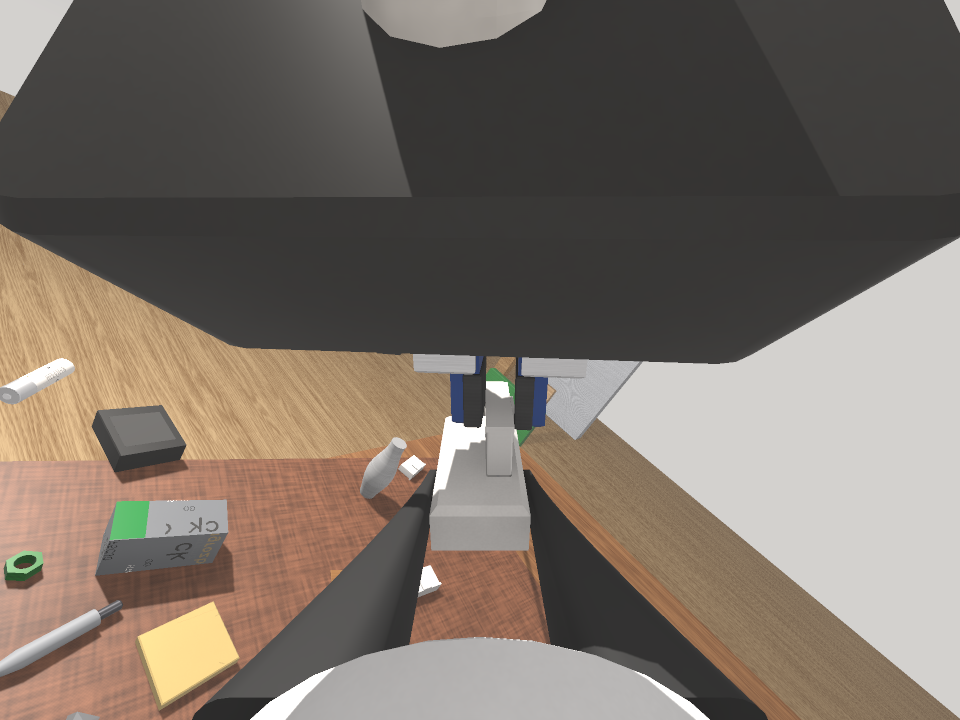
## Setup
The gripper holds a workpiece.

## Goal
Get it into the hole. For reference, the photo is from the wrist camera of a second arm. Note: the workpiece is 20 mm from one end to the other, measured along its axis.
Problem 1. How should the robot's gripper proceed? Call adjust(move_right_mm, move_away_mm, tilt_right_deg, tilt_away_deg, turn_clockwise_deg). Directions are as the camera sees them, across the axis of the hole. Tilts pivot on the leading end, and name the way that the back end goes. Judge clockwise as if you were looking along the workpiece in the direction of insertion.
adjust(0.0, -0.1, 0, 0, 0)

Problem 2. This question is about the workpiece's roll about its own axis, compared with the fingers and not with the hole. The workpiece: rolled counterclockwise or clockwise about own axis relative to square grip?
counterclockwise
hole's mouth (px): x=497, y=448
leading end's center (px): x=497, y=447
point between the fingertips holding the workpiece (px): x=498, y=413
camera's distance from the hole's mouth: 15.1 cm
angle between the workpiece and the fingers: 0°
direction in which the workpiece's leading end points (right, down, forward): [0.00, 0.93, 0.37]

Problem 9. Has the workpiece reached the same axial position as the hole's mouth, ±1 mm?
yes
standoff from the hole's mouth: 0 mm
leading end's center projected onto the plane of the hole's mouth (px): x=497, y=448
